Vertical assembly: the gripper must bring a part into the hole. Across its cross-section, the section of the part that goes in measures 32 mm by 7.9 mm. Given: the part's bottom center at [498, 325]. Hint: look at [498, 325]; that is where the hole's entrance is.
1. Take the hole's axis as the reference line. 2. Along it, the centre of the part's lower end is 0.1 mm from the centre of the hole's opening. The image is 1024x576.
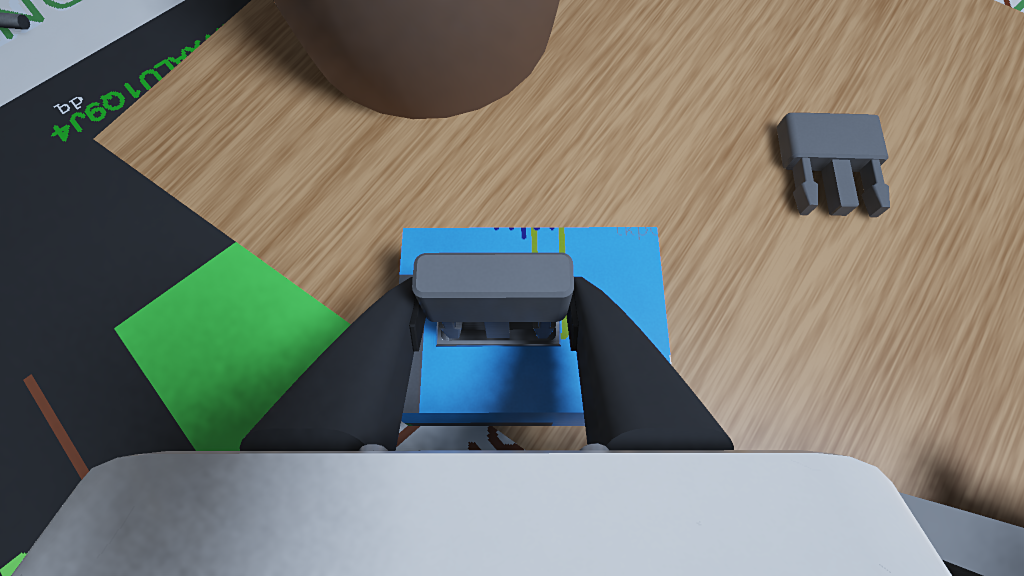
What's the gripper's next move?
It's lined up and straight, so slide it straight in.
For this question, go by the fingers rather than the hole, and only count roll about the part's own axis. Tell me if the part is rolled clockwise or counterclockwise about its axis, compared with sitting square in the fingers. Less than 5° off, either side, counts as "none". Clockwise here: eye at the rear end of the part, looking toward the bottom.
none
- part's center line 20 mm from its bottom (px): [496, 302]
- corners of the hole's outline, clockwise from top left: [441, 310], [555, 310], [556, 340], [440, 340]
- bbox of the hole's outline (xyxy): [440, 310, 556, 340]
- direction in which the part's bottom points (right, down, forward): [0.01, 0.35, 0.94]
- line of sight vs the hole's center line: 17°
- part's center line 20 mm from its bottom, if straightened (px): [496, 302]
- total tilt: 0°
